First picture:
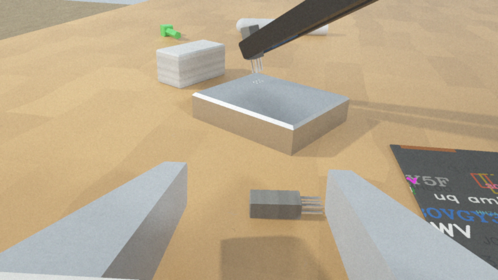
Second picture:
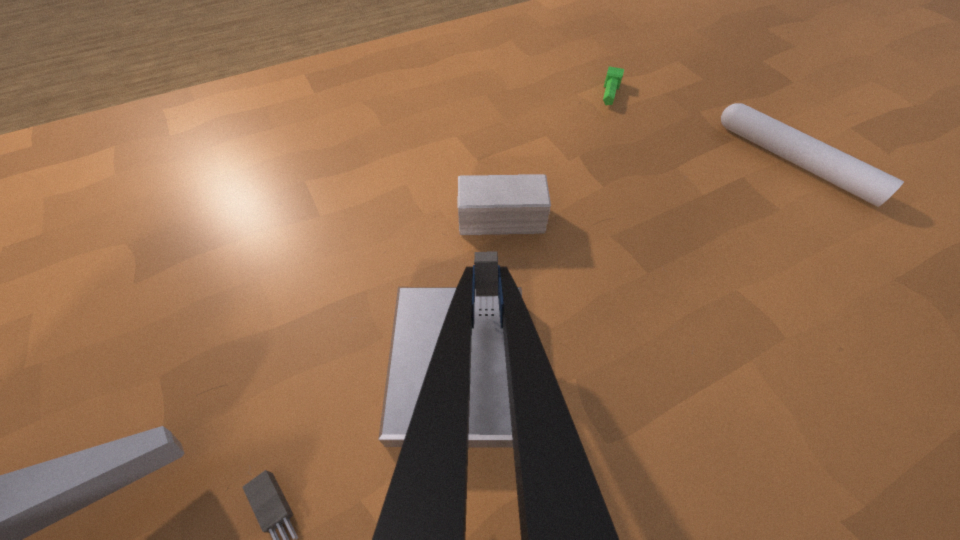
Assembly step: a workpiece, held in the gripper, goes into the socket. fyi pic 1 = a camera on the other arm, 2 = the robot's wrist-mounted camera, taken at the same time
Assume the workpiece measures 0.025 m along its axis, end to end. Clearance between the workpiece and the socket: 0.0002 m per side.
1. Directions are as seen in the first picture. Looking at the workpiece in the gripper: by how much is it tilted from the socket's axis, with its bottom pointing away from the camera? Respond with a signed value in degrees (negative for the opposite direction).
-9

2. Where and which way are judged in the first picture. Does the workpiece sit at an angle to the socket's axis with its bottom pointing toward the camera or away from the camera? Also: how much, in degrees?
toward, 9°

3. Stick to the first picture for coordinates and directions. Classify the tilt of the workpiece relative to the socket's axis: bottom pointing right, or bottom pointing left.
right

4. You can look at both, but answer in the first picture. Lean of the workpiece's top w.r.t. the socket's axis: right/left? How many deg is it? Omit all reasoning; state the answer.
left, 13°

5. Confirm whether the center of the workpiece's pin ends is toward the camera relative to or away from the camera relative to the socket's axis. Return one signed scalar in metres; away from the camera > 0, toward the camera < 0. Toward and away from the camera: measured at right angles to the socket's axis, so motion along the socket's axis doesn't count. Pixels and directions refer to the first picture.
0.000
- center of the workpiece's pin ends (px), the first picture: [257, 71]
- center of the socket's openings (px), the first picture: [257, 81]
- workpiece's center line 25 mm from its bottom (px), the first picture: [249, 26]
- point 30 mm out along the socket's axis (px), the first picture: [259, 28]
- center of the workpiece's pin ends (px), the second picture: [486, 305]
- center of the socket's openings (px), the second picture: [486, 311]
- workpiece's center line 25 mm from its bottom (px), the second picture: [486, 257]
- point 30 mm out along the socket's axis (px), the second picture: [487, 272]
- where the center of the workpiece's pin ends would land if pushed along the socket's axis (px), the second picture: [486, 311]
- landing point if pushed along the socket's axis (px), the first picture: [257, 81]
